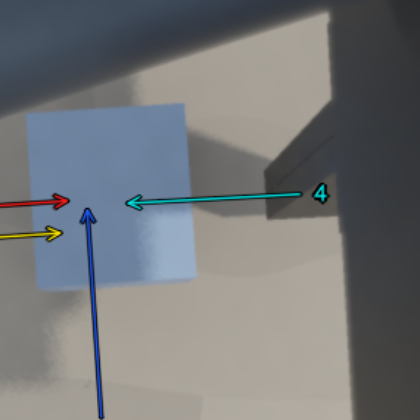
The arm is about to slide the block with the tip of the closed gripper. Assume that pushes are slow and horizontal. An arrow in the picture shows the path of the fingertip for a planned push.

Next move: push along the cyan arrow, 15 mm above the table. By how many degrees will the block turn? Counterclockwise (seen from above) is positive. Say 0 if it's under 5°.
0
